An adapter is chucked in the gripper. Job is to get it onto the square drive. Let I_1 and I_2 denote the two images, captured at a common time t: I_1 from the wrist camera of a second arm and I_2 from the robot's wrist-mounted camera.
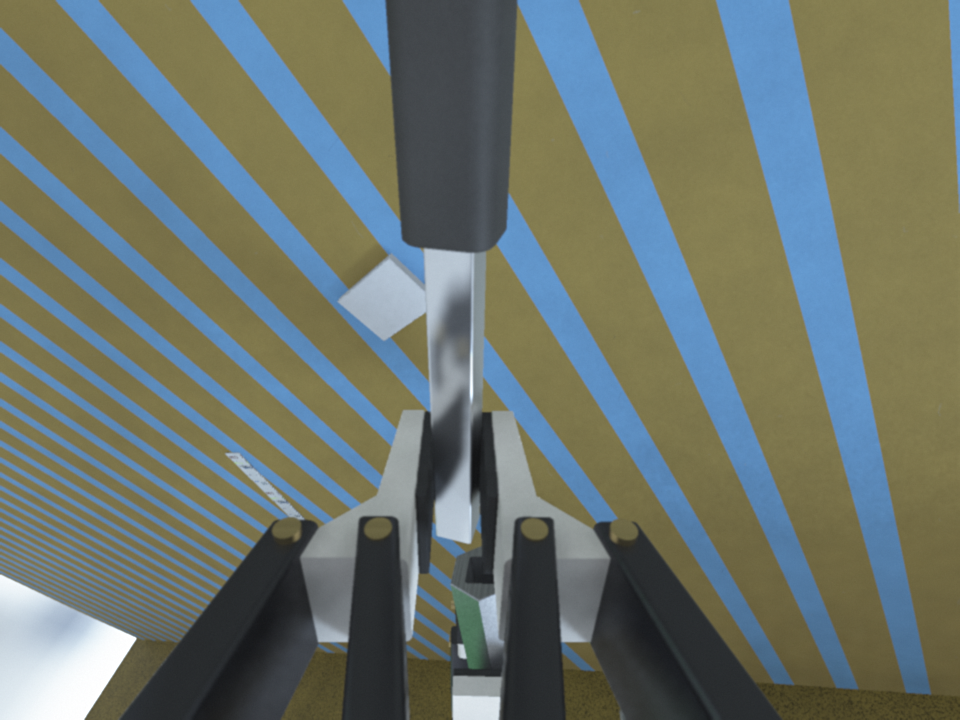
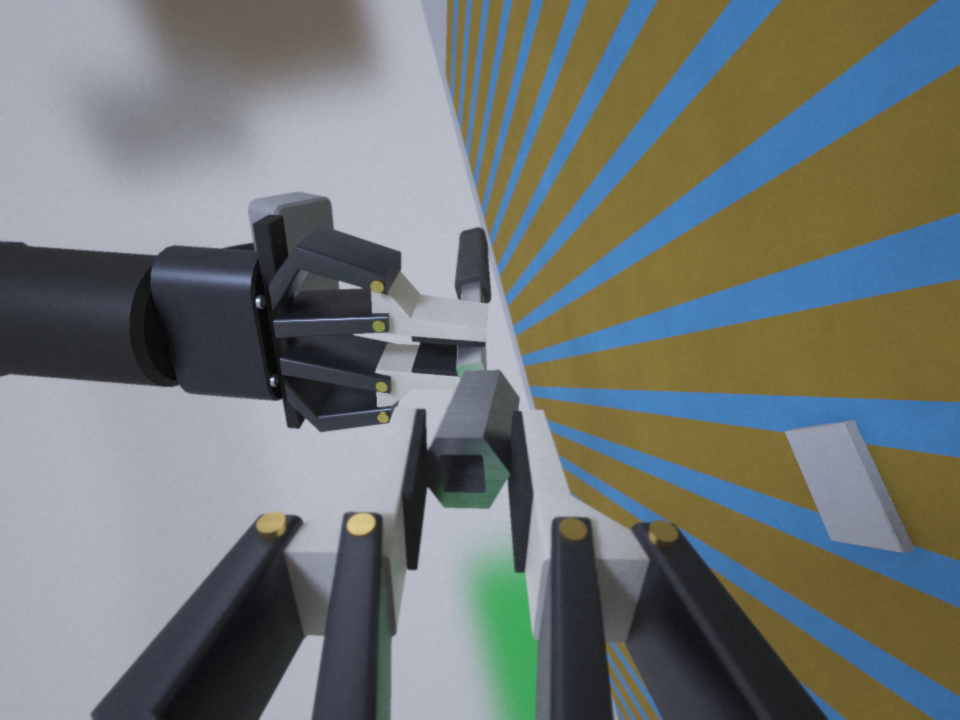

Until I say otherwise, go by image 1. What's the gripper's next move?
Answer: Swing the adapter's back end 9 deg left and 8 deg away from the camera, pivoting on its leading end. Roll it 7 deg counterclockwise, as seen from its back end. Move the adapter 7.2 mm left and 3.9 mm toward the camera. Then push it straight on.
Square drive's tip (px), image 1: (458, 525)
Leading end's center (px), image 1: (483, 569)
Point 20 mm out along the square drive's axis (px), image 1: (458, 571)
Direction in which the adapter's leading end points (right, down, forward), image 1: [-0.15, -0.91, -0.39]
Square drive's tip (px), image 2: (471, 375)
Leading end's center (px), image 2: (484, 398)
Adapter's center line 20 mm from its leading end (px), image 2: (475, 430)
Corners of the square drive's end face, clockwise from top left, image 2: (455, 366), (482, 361), (487, 383), (462, 388)
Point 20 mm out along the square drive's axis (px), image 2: (471, 408)
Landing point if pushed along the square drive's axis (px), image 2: (483, 357)
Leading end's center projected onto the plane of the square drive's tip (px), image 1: (485, 513)
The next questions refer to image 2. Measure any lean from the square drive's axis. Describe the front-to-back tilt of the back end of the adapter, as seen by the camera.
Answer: Leaning toward the camera
